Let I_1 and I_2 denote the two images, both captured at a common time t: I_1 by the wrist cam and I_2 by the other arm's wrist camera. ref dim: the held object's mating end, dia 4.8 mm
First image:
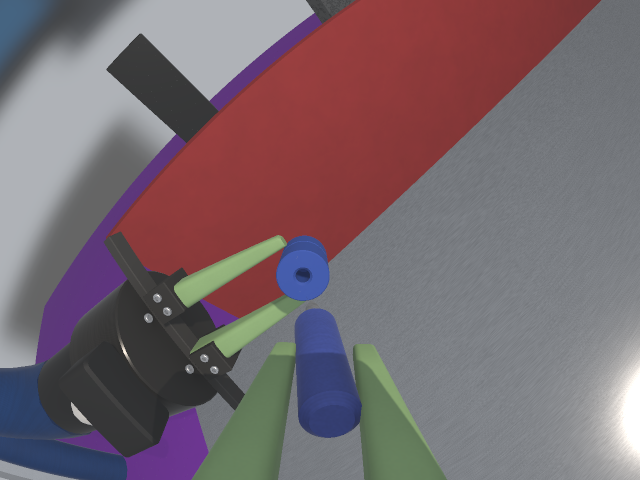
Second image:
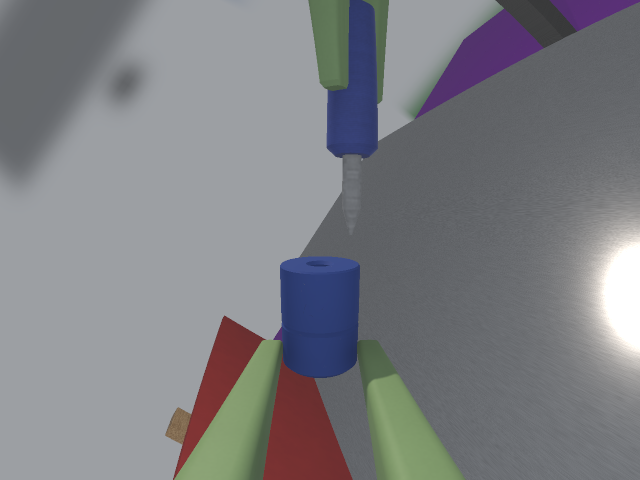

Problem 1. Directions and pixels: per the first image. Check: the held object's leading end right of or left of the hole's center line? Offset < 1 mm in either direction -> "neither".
right
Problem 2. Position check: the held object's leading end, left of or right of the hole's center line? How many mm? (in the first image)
right, 3.5 mm
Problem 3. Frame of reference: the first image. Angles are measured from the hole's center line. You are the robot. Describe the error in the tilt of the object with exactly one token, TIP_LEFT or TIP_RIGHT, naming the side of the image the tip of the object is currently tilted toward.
TIP_LEFT
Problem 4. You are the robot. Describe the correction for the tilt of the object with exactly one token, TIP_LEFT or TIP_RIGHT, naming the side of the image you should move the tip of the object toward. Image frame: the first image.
TIP_RIGHT
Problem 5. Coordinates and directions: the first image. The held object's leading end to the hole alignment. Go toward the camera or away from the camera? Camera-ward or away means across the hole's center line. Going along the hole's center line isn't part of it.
toward
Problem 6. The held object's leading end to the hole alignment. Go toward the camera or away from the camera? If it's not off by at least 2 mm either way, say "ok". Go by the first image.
toward
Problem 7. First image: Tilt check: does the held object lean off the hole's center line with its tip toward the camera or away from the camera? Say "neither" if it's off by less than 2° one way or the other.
neither
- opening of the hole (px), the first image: [302, 276]
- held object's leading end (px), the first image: [311, 301]
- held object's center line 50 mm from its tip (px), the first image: [324, 380]
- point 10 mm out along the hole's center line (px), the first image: [302, 285]
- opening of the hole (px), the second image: [320, 263]
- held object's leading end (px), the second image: [350, 235]
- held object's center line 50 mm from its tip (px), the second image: [352, 48]
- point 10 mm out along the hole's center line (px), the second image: [320, 224]
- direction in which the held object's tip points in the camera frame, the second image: [-0.02, 1.00, 0.07]
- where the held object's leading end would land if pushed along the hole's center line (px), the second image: [350, 264]
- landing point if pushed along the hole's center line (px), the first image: [311, 293]
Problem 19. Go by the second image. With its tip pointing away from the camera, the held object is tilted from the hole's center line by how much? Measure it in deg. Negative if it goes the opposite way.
-3.7
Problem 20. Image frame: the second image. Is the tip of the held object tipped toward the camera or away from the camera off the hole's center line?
toward
